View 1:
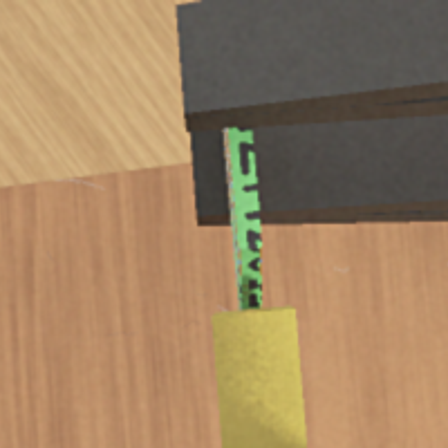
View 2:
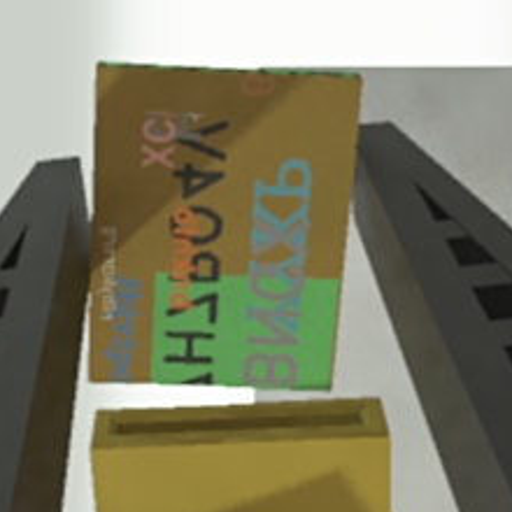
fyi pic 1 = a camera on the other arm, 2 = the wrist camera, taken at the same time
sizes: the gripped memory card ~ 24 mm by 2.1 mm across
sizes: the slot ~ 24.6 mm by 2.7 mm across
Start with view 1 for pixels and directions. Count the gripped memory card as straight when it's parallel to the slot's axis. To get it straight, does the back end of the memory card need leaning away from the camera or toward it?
Toward the camera

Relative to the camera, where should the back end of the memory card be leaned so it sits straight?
Toward the camera

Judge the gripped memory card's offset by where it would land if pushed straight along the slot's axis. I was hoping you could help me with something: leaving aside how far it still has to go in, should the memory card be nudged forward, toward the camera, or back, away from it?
back

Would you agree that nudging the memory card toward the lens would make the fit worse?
Yes
